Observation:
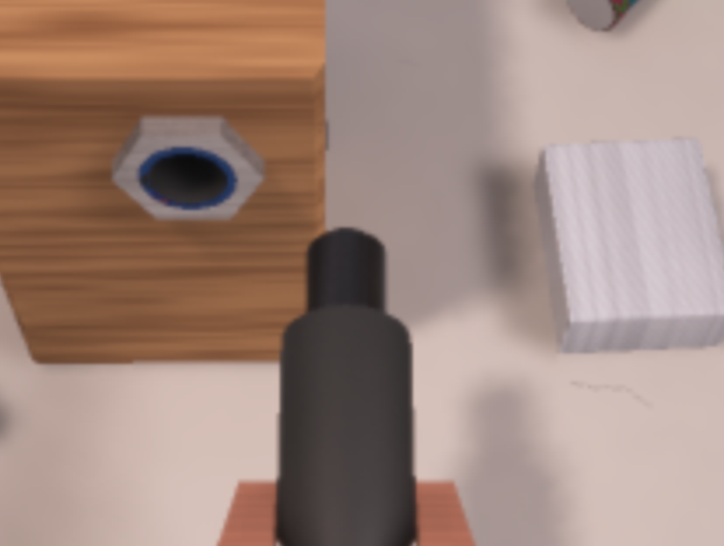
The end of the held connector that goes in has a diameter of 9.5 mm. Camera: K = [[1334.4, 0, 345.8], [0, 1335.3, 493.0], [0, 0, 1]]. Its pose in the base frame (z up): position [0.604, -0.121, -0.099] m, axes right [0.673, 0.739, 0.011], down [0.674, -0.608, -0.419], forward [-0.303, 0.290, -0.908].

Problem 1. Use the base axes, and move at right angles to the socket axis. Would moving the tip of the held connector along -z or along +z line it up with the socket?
-z
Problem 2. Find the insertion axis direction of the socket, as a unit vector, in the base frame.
[-0.75, 0.66, 0.00]
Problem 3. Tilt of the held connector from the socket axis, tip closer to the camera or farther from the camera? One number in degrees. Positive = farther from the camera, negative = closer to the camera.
2.4
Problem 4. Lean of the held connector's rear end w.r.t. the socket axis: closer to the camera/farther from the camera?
Closer
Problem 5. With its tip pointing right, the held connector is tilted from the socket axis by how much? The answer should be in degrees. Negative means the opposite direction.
0.9
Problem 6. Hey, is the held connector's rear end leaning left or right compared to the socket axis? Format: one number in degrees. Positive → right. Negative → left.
-0.9
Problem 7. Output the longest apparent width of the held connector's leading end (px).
55
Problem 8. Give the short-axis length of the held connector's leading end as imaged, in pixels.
34
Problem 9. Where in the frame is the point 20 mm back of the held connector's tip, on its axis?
x=346, y=388
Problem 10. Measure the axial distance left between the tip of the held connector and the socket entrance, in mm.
10.9
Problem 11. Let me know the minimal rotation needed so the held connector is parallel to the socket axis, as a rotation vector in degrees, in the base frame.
[2, 2, 1]
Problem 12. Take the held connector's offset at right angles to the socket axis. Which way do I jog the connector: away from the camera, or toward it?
away
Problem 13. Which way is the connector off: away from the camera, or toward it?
toward
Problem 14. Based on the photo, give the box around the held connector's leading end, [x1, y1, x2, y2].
[318, 227, 373, 261]
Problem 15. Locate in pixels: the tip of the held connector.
x=346, y=245
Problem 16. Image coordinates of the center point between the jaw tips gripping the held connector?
x=346, y=509
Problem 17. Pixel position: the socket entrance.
x=187, y=179
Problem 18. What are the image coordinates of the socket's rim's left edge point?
x=147, y=178
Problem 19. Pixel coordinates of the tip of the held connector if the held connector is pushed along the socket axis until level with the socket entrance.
x=345, y=171
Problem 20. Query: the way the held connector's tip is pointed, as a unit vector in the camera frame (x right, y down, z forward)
[0.00, -0.89, 0.46]
